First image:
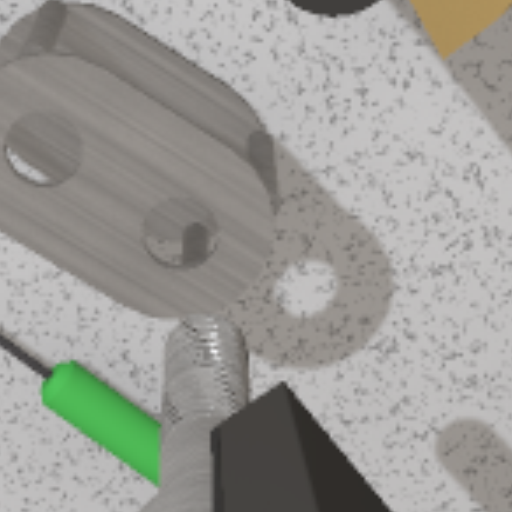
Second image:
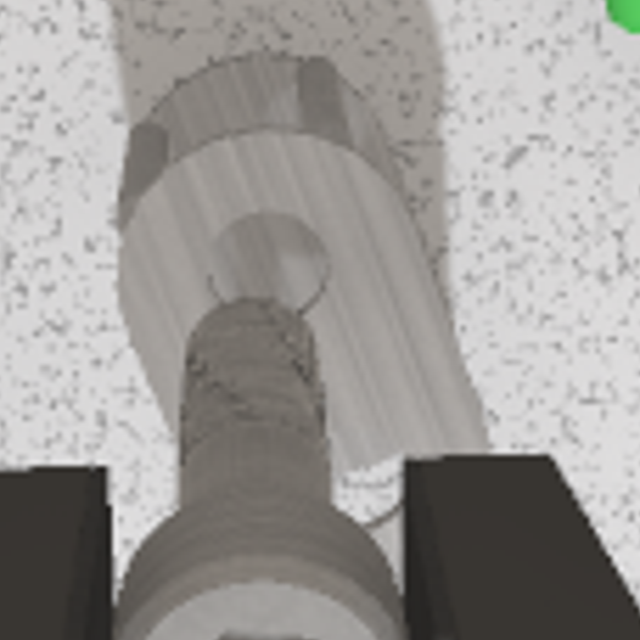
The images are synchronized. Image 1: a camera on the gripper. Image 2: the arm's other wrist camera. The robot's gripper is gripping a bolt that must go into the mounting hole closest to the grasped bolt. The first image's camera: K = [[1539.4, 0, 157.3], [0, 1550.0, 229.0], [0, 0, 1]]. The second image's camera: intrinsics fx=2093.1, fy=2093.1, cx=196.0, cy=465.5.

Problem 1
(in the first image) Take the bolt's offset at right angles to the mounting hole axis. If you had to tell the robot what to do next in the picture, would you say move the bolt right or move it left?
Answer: I'd say move it left.
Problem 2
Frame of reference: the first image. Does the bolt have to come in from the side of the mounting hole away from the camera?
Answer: Yes
